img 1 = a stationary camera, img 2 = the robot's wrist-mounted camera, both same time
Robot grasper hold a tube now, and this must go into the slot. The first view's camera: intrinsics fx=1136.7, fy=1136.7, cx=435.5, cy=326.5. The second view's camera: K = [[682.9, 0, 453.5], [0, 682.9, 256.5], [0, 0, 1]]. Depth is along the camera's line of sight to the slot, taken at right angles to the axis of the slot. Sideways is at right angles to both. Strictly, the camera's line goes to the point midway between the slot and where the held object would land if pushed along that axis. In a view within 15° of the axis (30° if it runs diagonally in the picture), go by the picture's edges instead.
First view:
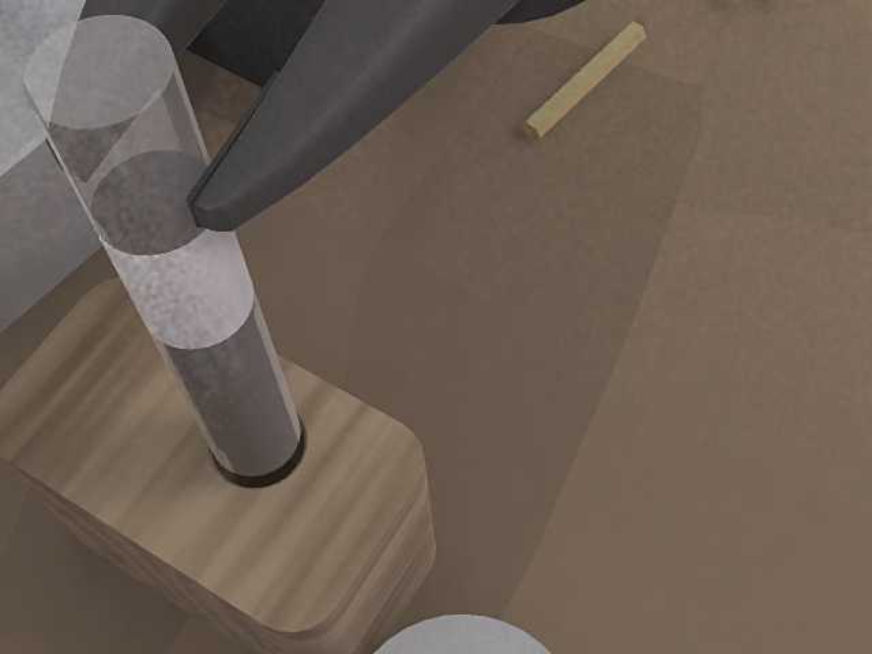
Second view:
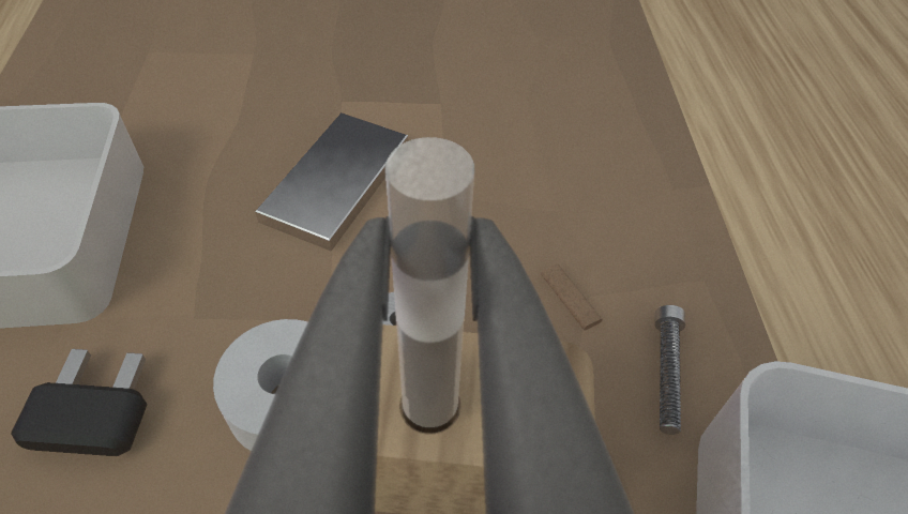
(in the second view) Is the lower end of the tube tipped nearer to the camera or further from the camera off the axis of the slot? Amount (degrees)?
0°
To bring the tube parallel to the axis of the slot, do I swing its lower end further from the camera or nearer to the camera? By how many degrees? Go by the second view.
0°
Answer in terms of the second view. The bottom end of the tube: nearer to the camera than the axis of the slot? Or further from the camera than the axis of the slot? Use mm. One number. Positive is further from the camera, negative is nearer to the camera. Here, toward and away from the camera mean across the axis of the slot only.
0
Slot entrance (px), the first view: [257, 443]
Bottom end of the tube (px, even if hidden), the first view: [256, 436]
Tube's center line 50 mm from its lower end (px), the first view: [197, 300]
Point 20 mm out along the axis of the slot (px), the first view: [237, 397]
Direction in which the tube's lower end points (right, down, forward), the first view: [0.04, 0.50, 0.87]
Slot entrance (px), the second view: [430, 405]
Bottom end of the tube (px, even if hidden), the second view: [430, 402]
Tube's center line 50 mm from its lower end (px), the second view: [430, 313]
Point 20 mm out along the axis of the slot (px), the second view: [430, 374]
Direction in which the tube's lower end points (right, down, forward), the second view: [-0.03, 0.62, 0.79]
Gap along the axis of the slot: 3 mm
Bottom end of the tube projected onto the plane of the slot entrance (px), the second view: [430, 406]
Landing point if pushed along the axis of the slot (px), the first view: [258, 441]
